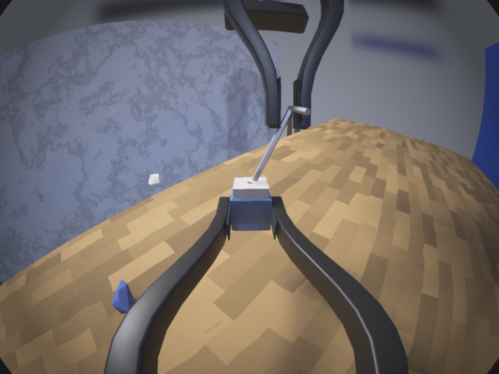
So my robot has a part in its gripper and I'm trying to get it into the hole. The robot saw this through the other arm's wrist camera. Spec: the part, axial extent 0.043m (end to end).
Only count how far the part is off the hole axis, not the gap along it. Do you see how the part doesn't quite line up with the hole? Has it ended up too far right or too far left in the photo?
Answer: It's ended up too far right.
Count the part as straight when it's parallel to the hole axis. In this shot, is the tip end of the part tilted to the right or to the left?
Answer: It's tilted to the left.
